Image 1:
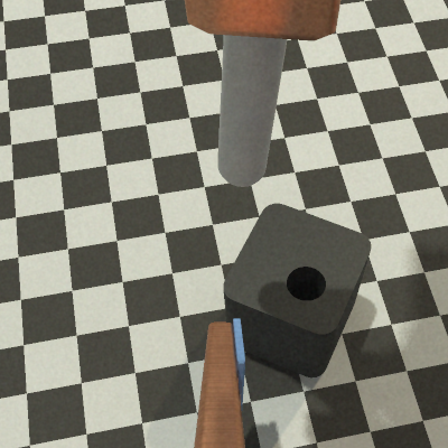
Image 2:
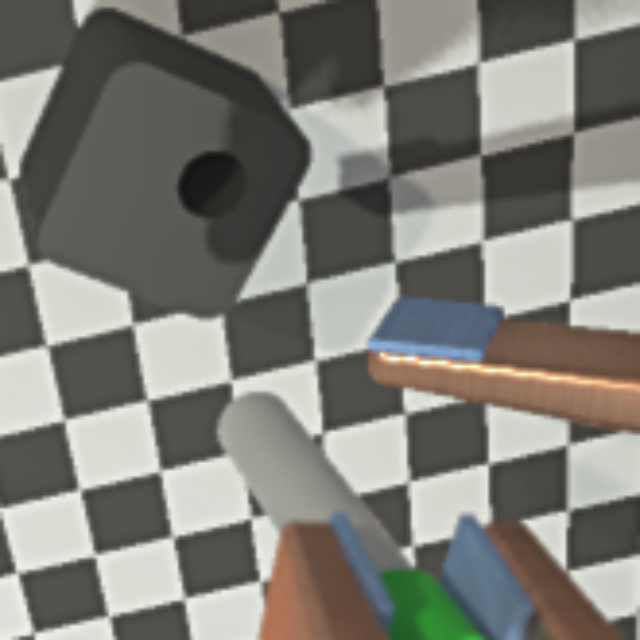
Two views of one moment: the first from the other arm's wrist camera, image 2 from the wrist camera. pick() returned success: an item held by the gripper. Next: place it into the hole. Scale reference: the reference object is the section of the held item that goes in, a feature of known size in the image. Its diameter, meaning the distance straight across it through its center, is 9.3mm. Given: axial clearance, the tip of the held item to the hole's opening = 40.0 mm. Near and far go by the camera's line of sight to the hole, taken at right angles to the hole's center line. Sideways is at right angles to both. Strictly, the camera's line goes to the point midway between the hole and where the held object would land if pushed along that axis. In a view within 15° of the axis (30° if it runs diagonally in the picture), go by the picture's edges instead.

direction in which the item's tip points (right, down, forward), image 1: [-0.10, 0.35, 0.93]
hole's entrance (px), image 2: (211, 185)
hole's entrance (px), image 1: (306, 283)
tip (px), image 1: (241, 168)
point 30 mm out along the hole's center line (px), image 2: (261, 273)
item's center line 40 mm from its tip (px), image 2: (370, 588)
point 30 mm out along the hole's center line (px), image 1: (316, 209)
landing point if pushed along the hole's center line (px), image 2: (190, 287)
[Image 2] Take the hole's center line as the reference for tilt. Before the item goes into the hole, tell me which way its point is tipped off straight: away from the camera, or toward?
Away
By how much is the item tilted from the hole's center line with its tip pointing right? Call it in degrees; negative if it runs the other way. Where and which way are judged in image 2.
-6
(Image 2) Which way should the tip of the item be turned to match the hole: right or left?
Right
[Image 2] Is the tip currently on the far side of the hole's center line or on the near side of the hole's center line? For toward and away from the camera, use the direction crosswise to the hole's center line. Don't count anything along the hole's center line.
far side
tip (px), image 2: (252, 423)
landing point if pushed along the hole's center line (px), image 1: (245, 276)
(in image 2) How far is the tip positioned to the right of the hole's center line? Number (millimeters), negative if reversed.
-9
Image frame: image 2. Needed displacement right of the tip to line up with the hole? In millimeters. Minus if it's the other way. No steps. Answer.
9
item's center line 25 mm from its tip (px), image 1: (252, 68)
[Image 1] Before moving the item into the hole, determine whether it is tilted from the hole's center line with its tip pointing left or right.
left
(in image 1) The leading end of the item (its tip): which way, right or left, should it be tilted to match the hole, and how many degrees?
Right, 5°
